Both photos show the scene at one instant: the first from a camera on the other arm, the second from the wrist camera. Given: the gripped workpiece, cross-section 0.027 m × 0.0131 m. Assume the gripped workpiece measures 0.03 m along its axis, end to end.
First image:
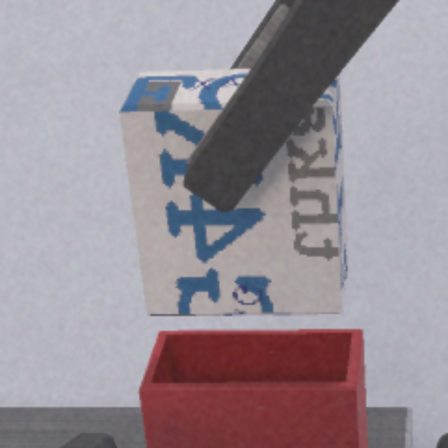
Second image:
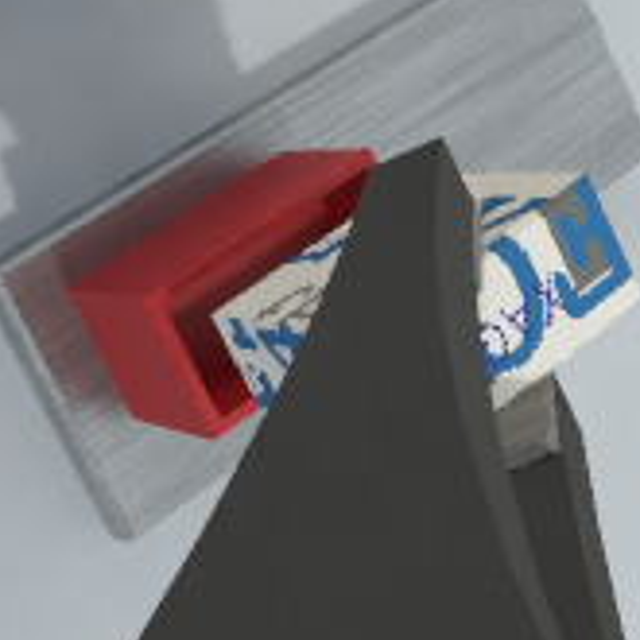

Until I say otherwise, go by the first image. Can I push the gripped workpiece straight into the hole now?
Yes. It's lined up and straight, so guide it straight in.
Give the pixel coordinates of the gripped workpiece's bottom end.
(250, 295)
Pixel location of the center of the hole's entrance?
(253, 357)
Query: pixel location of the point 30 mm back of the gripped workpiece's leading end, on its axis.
(231, 87)
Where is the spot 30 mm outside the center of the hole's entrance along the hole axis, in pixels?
(235, 161)
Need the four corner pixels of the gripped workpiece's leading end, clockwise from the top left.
(167, 277), (343, 274), (337, 314), (153, 316)
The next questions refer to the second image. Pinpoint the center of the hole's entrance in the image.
(297, 289)
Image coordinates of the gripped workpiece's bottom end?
(342, 297)
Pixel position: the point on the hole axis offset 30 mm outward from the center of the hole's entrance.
(452, 304)
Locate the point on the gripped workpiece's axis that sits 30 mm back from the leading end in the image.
(514, 314)
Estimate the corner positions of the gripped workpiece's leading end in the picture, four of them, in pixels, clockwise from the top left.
(217, 316), (411, 183), (457, 279), (269, 419)
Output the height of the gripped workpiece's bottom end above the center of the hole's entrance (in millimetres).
10.0 mm
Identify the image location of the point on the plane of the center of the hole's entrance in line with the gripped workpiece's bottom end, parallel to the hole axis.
(295, 292)
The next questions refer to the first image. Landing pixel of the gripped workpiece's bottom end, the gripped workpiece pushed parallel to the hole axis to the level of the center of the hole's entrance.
(255, 356)
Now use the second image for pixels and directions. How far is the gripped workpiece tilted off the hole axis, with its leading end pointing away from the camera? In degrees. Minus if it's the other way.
0
